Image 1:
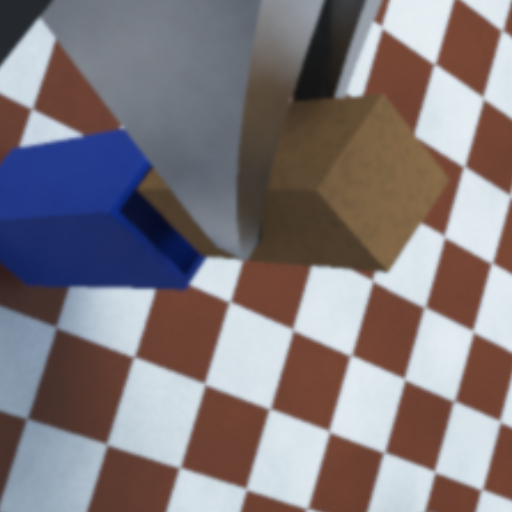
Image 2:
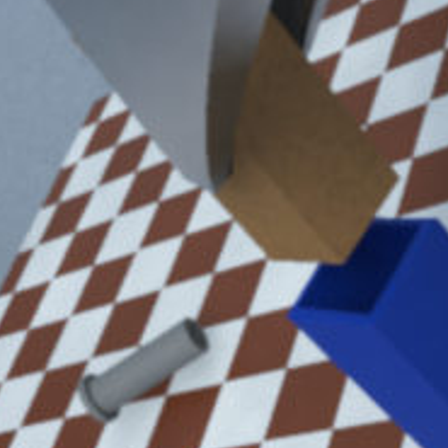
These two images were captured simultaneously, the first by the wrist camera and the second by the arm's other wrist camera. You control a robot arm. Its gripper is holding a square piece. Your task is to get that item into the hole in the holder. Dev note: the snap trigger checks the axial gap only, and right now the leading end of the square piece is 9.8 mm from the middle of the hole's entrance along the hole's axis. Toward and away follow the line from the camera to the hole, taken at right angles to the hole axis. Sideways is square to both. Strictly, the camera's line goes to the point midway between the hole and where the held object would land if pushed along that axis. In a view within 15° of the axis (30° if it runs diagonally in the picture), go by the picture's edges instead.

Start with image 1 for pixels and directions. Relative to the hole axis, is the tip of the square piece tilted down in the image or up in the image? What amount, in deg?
3° up
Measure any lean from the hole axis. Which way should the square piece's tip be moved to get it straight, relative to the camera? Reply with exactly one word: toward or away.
toward
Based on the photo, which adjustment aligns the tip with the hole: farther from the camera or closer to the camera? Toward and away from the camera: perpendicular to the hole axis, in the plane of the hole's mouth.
Farther
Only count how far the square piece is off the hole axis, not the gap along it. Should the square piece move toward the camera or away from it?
away
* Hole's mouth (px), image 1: [179, 206]
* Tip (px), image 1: [199, 185]
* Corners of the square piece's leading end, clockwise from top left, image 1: [195, 111], [258, 180], [204, 257], [136, 189]
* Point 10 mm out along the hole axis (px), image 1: [218, 203]
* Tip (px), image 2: [334, 220]
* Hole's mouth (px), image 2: [358, 266]
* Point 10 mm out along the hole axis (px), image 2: [314, 219]
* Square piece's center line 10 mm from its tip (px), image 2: [289, 166]
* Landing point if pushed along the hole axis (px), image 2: [378, 267]
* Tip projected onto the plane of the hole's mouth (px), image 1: [161, 188]
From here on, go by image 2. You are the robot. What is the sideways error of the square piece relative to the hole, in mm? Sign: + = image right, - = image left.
+2 mm
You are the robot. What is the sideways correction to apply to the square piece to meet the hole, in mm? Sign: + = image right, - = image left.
-2 mm
